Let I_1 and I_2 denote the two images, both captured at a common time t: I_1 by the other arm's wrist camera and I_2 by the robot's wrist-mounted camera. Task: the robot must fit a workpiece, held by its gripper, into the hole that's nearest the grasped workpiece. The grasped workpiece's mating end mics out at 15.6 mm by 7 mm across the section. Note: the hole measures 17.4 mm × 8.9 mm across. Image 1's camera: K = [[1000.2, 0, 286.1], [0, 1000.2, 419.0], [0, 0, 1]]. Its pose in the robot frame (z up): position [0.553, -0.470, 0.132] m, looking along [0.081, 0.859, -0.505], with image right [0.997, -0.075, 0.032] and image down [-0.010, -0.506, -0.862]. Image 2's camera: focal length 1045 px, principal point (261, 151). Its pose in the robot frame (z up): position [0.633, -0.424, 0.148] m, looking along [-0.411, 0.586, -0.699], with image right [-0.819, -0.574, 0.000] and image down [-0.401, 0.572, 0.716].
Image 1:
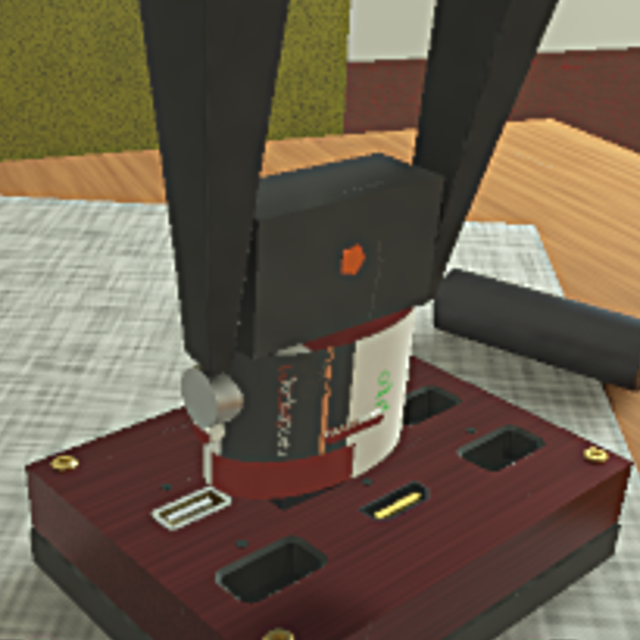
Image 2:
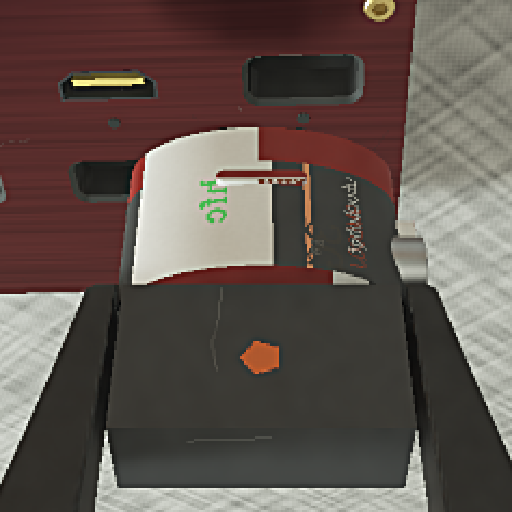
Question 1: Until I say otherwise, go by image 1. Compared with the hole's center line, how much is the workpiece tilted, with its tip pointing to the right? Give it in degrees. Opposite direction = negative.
-1

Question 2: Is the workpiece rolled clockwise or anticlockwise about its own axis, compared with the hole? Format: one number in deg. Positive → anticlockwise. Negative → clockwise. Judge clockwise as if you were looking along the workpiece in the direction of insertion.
-2

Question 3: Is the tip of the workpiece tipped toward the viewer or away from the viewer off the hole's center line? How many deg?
away, 1°

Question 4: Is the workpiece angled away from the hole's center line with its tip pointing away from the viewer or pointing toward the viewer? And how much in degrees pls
away, 1°

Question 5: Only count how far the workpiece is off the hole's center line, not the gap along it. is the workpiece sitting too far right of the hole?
yes

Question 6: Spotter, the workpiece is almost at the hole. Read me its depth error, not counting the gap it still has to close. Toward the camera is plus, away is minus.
-4.7 mm

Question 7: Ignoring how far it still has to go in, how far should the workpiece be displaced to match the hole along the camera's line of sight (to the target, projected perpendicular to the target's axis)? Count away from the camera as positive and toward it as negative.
-4.7 mm
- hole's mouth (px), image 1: (272, 568)
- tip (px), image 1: (303, 487)
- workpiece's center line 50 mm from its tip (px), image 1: (324, 196)
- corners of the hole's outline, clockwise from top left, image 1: (215, 575), (293, 536), (327, 560), (248, 603)
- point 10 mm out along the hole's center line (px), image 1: (273, 520)
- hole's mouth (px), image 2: (303, 80)
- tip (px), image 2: (261, 143)
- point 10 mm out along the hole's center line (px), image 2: (304, 124)
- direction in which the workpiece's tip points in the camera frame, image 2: [0.00, -0.70, 0.72]
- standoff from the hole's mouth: 13.4 mm
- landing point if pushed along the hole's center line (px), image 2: (261, 82)
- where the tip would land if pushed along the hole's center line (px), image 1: (300, 552)

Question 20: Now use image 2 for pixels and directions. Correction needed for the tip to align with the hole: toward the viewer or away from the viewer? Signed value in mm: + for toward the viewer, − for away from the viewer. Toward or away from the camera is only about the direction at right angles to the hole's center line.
0.3

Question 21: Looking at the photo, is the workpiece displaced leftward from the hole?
Yes
